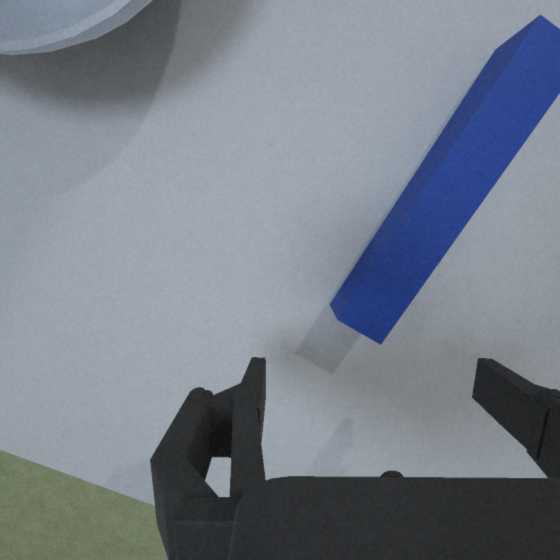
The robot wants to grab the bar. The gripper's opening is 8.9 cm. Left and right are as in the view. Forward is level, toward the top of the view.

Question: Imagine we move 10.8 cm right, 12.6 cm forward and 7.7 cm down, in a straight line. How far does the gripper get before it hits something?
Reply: About 11.6 cm

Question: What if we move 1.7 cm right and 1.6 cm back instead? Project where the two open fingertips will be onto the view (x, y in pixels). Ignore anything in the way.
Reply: (304, 411) and (507, 412)

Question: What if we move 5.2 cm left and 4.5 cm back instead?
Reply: (155, 464) and (348, 466)
